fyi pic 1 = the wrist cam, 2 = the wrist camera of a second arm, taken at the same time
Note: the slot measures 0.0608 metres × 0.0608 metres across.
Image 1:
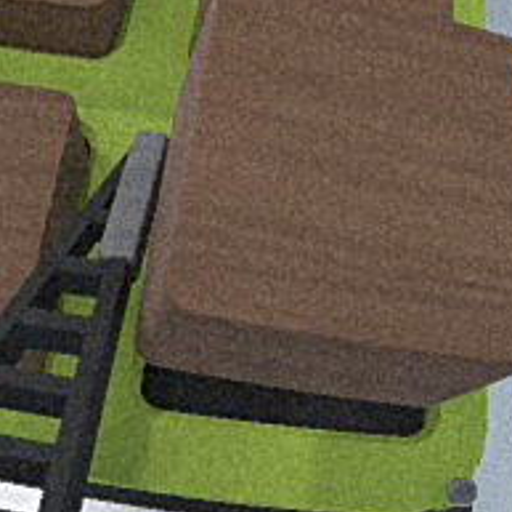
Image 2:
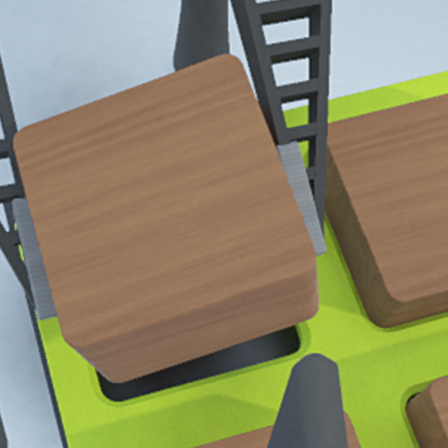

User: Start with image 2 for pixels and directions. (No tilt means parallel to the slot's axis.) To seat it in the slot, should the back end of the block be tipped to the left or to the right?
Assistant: right
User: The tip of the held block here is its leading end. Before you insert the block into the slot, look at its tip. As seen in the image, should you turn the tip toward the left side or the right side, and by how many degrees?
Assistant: The left side, 11 degrees
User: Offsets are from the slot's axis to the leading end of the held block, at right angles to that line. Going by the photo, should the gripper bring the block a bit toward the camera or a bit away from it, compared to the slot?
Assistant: A bit away from the camera, 1.3 mm.
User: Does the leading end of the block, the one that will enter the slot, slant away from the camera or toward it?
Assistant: away
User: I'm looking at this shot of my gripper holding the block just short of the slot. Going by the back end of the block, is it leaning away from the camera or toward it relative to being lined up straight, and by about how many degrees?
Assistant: Toward the camera, 4°
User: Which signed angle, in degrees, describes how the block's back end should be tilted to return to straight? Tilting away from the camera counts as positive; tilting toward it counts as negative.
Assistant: +4°
